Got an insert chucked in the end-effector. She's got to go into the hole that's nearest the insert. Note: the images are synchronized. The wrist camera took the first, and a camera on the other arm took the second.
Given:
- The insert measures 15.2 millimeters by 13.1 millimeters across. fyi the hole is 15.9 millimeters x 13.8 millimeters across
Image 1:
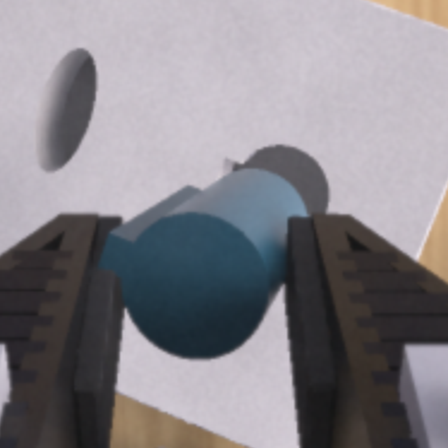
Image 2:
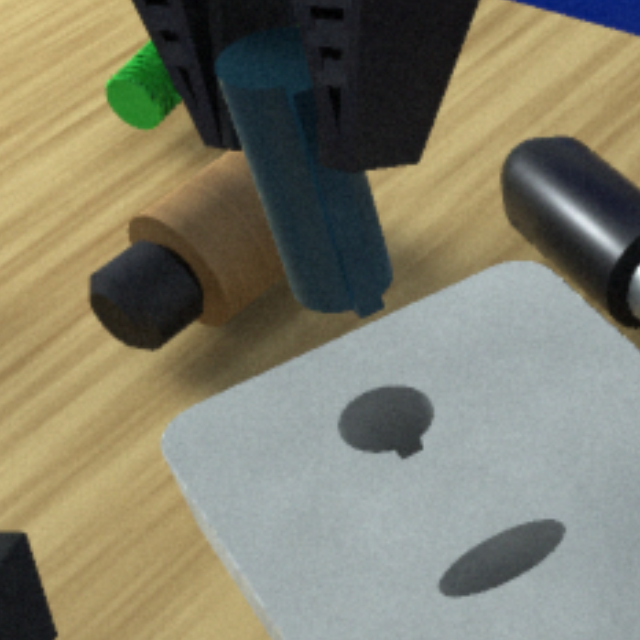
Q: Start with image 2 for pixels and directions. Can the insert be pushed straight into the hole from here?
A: Yes. It's lined up and straight, so guide it straight in.
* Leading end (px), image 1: (252, 224)
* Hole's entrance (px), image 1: (279, 194)
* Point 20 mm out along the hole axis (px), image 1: (258, 218)
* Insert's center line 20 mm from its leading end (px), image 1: (219, 260)
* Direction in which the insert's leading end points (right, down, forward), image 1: [0.20, -0.17, 0.97]
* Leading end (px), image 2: (342, 280)
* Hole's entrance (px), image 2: (386, 418)
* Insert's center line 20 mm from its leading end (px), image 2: (301, 145)
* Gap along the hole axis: 24.9 mm
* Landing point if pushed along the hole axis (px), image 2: (385, 418)
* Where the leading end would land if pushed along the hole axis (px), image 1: (280, 194)
